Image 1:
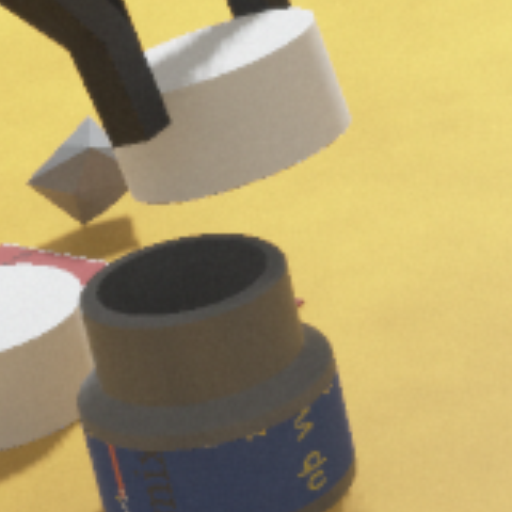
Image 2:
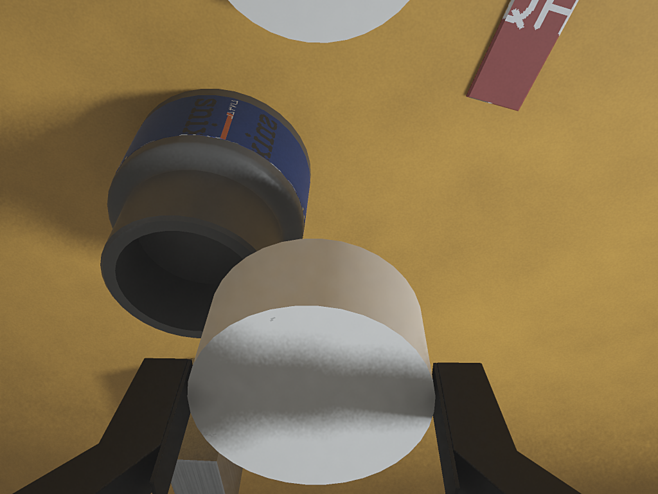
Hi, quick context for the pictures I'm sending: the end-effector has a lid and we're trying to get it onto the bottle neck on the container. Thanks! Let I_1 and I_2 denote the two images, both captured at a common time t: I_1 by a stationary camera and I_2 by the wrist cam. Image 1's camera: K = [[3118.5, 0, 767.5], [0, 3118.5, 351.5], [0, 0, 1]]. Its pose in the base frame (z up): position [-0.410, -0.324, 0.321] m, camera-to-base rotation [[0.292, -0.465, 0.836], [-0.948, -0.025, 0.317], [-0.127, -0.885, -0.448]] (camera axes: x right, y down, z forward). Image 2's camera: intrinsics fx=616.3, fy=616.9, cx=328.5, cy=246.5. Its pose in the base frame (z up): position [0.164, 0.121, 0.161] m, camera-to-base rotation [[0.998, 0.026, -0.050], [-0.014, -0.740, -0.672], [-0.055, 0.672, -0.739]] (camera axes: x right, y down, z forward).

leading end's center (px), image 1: (242, 156)
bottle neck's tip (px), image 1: (182, 276)
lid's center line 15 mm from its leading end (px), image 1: (218, 93)
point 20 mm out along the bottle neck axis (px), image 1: (162, 191)
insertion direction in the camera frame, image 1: [0.13, 0.89, 0.45]
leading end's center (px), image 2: (315, 328)
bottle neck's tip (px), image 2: (187, 284)
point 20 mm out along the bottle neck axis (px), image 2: (168, 346)
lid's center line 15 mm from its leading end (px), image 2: (313, 372)
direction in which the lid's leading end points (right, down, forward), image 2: [0.02, -0.52, 0.85]
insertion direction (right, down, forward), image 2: [0.05, -0.67, 0.74]
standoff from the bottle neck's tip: 12.8 mm
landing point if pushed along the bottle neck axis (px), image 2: (319, 290)
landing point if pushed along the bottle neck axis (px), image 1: (253, 208)
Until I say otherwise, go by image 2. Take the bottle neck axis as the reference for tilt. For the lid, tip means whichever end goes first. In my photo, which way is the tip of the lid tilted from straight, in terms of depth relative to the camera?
Away from the camera
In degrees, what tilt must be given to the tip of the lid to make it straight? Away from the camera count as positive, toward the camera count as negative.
-11°
